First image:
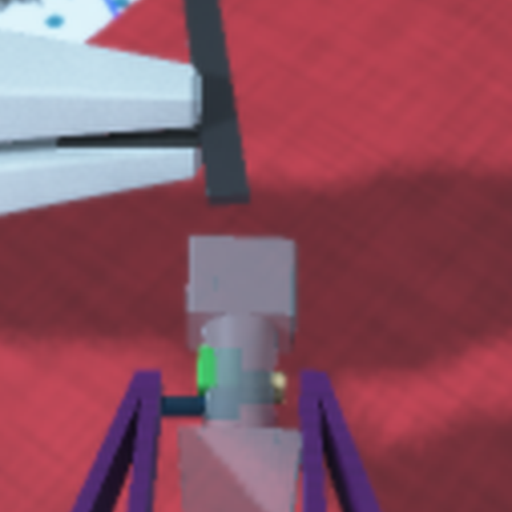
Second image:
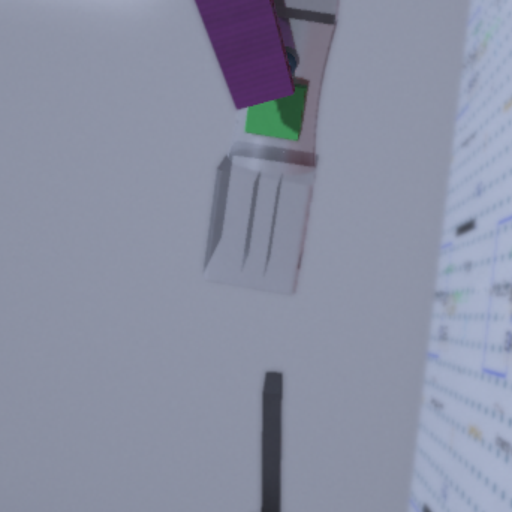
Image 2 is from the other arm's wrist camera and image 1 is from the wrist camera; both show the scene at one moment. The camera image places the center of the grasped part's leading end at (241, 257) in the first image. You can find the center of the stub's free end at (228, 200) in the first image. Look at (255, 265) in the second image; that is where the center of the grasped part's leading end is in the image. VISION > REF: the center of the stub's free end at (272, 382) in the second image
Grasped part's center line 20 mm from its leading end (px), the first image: (239, 398)
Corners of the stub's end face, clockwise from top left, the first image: (207, 196), (250, 193), (249, 203), (207, 206)
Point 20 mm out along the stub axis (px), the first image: (244, 315)
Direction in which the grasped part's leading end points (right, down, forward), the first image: [0.02, -0.90, 0.43]
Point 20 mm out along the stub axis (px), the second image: (274, 190)
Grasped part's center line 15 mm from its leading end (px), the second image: (276, 123)
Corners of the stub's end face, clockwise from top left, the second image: (265, 371), (282, 371), (280, 393), (261, 393)
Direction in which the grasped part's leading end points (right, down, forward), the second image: [-0.15, 0.97, 0.21]
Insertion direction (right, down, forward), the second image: [-0.01, 1.00, 0.09]
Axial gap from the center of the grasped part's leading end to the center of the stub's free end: 12.1 mm
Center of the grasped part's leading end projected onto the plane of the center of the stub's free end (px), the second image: (254, 379)
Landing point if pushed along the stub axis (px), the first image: (232, 189)
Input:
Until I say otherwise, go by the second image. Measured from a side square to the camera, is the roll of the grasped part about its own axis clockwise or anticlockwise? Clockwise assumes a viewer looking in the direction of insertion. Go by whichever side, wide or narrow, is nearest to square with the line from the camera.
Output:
Clockwise
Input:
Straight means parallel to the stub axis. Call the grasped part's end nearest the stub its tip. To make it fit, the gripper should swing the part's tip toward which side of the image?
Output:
Right
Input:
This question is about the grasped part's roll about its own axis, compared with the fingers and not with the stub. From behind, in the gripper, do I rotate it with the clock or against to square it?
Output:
against
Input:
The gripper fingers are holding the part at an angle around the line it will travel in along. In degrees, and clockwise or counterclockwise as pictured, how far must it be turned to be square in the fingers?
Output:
3 degrees, counterclockwise
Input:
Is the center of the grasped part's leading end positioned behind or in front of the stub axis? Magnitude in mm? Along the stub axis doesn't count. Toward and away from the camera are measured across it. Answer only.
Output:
0.6 mm behind
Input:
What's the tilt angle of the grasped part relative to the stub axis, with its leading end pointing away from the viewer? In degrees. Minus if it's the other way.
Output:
7
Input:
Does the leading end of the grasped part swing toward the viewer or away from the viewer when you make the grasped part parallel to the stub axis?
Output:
Toward
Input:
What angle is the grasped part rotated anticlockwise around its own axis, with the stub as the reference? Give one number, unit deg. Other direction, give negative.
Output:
-2
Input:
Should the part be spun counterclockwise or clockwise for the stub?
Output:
Counterclockwise
